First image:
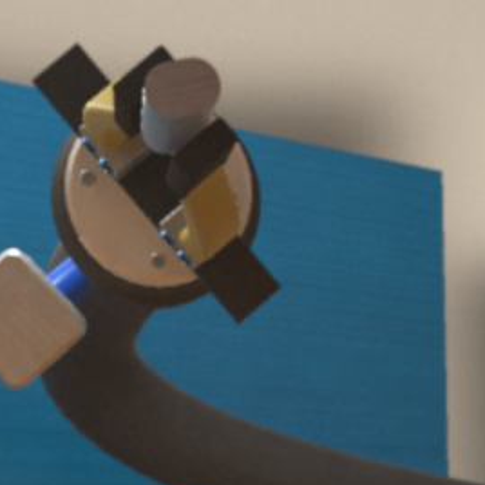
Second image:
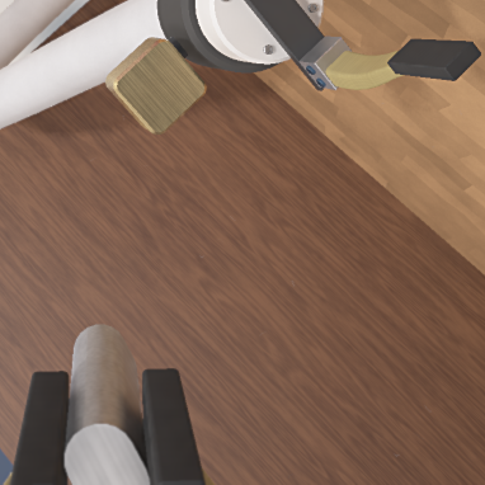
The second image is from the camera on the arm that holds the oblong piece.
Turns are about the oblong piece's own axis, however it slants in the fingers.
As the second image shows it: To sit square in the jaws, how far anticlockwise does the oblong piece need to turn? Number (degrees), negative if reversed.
-27
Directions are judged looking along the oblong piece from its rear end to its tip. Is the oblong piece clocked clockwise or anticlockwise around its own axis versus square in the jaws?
Anticlockwise
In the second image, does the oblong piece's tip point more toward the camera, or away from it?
Away
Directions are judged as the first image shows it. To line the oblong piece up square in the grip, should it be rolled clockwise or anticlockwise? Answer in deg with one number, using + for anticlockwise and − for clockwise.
27
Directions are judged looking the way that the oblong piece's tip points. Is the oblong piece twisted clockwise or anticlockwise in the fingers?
Anticlockwise
